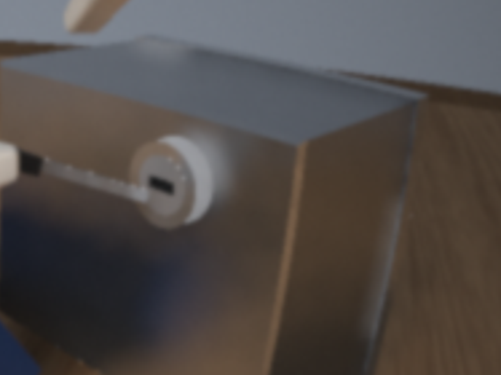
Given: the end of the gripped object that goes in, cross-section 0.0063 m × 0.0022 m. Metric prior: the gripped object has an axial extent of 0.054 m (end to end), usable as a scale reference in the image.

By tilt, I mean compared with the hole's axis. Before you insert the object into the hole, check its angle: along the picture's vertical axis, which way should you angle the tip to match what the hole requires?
Up
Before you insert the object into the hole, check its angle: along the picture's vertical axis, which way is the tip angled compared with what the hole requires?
Down
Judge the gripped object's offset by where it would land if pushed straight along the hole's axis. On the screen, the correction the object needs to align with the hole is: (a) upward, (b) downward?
(a) upward
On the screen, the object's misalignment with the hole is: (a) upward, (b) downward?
(b) downward
